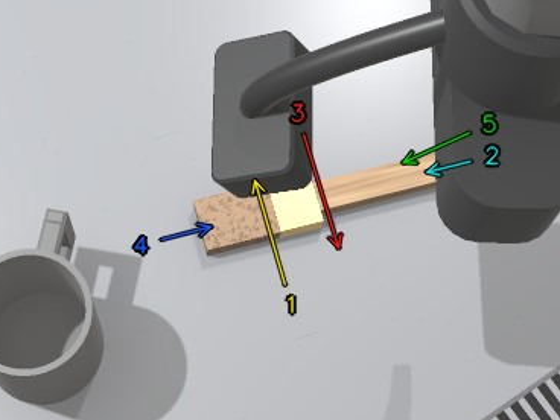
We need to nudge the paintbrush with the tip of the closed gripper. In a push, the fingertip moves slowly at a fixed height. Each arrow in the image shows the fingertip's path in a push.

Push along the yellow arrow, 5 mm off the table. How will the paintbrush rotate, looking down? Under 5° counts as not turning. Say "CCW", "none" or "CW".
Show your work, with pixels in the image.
The push goes from [285, 285] to [255, 181].
In the image, it goes mostly up.
The center of mass is at [310, 200].
The push's line passes left of the center of mass.
Pushing up, left of the center of mass, turns it clockwise.
Answer: CW
